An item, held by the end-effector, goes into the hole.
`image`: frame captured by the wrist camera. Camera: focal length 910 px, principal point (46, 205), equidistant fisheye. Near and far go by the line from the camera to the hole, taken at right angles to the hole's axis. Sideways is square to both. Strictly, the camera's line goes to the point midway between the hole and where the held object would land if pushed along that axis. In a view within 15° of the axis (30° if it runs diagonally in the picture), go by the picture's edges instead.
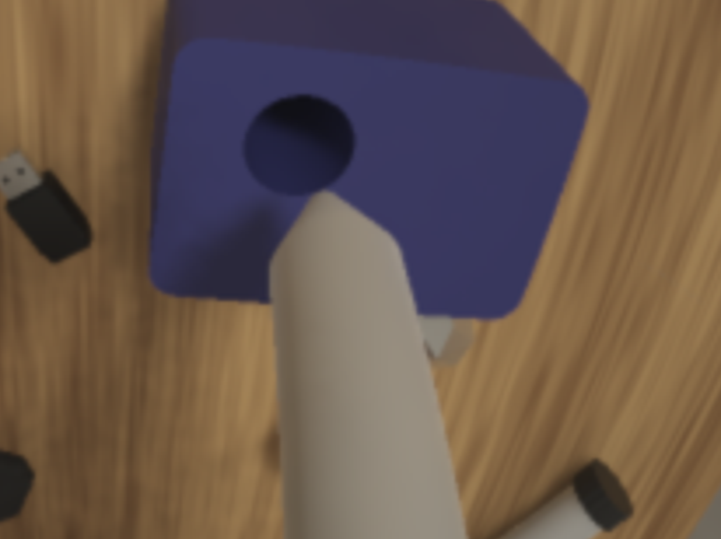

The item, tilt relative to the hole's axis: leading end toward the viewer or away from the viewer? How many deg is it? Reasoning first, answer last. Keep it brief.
Leading end at (323, 204)
50 mm back along its center line: (356, 401)
If it were straight, that would be at (374, 390)
The difference has a component of 6.1 px away from the viewer
At about 4.91 px/mm, that's 6.1 / 4.91 = 1.2 mm
Its tail end leans asin(1.2 / 50) = 1° that way, so its leading end points toward the viewer
So: 1 degree toward
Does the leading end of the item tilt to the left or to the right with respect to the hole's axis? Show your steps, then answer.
Leading end at (323, 204)
50 mm back along its center line: (356, 401)
If it were straight, that would be at (374, 390)
The difference has a component of 19.6 px to the left
At about 6.98 px/mm, that's 19.6 / 6.98 = 2.8 mm
Its tail end leans asin(2.8 / 50) = 3° that way, so its leading end points to the right
So: right
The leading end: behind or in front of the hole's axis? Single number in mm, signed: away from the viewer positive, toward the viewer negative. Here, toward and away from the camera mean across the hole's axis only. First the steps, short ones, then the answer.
Leading end at (323, 204), hole at (299, 146)
Gap along the axis ≈ 30.6 mm
Pushed straight in, it lands at (300, 129)
Its miss has a component of 16.4 px toward the viewer
Scale that way ≈ 4.08 px/mm
Offset = 16.4 / 4.08 = 4.0 mm
So: -4.0
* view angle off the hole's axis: 29 degrees
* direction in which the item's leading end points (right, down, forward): [0.14, -0.56, 0.82]
